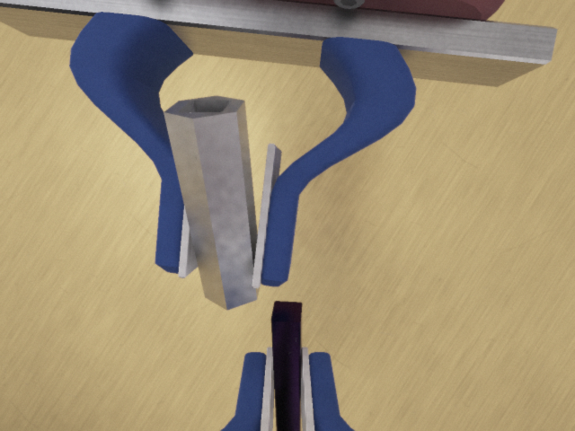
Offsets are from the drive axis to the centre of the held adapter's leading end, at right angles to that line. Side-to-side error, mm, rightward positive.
-11.0 mm
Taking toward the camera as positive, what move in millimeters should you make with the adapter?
2.8 mm
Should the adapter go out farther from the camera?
No
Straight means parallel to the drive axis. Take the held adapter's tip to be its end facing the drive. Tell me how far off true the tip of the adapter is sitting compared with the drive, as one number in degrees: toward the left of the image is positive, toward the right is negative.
-2°
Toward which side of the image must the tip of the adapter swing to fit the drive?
Left
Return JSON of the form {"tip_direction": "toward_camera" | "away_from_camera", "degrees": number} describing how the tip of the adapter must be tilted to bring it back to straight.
{"tip_direction": "toward_camera", "degrees": 6}
